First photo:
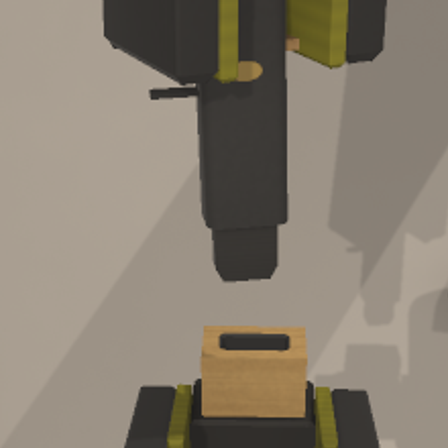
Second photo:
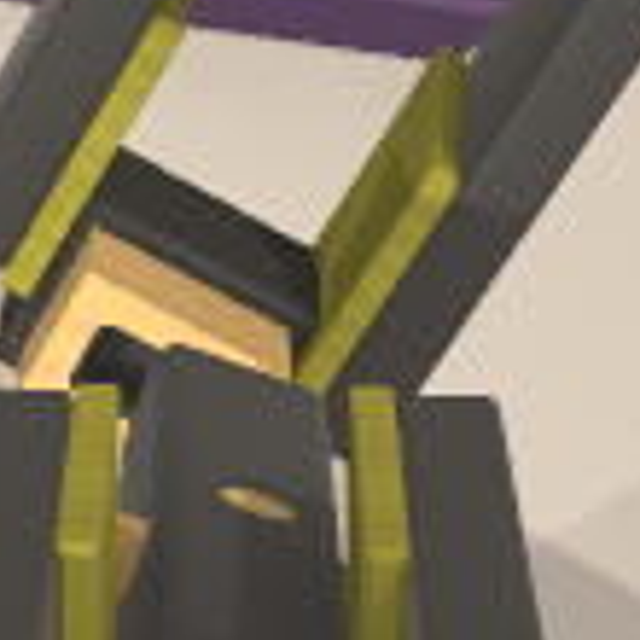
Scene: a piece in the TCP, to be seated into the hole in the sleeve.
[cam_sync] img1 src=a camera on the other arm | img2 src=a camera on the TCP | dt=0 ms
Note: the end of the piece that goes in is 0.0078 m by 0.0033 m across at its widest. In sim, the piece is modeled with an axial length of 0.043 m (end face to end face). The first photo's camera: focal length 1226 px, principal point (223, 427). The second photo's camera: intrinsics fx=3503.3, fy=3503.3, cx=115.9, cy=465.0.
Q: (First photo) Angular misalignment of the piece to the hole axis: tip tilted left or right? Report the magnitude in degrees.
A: Right, 2°
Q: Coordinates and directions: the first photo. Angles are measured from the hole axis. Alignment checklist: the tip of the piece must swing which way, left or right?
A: left
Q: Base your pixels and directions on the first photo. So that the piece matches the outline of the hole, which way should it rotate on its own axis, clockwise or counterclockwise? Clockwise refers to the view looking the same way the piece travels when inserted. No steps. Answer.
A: Clockwise
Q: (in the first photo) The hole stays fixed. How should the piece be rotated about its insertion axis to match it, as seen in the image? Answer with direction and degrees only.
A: clockwise 9 degrees
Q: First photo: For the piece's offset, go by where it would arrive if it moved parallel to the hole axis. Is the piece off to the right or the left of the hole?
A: It's off to the left.
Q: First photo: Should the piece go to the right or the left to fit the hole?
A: It should go to the right.
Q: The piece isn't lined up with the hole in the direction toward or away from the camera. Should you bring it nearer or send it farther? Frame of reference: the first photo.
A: Farther
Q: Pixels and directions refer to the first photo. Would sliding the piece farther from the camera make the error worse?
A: No
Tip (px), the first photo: (245, 276)
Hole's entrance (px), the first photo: (254, 341)
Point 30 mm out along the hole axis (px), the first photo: (258, 121)
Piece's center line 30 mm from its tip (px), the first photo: (239, 29)
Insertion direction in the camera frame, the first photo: [0.00, 0.86, 0.51]
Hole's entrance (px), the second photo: (151, 389)
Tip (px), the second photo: (220, 378)
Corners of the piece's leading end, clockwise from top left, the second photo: (179, 342), (277, 375), (261, 414), (164, 381)
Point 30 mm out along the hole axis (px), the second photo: (135, 585)
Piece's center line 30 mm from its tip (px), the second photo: (231, 606)
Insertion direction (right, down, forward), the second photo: [0.04, -0.36, 0.93]
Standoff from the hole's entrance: 12.4 mm
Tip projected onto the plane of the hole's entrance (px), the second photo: (222, 308)
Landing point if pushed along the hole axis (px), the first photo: (244, 364)
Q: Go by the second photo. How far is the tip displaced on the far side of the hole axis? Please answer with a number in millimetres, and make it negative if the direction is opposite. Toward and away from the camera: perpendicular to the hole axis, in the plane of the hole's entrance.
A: -5.4
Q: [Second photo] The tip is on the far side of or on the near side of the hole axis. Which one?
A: Near side
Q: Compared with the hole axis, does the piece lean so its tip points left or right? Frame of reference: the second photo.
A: Left
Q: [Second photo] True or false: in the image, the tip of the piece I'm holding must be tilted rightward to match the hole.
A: True
